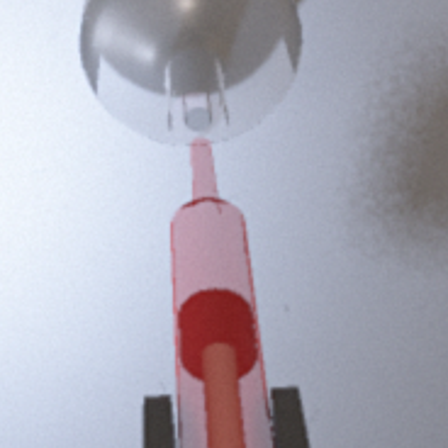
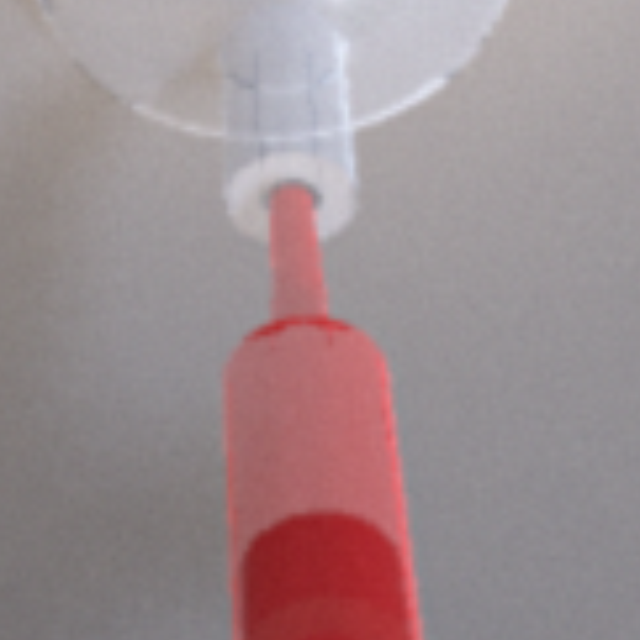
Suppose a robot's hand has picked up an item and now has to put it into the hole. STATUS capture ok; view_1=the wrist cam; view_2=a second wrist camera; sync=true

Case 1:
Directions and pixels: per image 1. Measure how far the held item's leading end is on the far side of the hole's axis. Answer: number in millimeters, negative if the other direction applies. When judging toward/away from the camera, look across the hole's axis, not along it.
3

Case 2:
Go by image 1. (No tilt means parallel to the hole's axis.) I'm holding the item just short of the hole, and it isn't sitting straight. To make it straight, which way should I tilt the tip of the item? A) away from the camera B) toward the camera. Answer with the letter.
A

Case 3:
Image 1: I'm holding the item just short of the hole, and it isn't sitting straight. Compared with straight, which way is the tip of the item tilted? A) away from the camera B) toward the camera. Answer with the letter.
B
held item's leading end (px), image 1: (200, 145)
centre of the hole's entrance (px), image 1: (198, 119)
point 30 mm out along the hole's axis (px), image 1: (210, 238)
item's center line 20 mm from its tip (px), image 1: (209, 241)
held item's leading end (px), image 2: (290, 202)
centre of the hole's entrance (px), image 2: (291, 200)
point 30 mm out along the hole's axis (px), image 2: (318, 571)
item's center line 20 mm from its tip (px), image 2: (308, 410)
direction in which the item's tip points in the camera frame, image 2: [0.00, -0.44, 0.90]
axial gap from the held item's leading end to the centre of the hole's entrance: 3 mm
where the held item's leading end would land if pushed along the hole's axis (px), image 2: (288, 172)
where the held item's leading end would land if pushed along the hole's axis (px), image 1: (200, 135)

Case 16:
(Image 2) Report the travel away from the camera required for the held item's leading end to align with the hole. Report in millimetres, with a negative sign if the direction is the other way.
3

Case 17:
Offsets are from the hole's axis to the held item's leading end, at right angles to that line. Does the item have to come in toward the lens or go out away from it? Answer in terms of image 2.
out

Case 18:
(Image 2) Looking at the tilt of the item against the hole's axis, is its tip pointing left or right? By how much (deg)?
0°
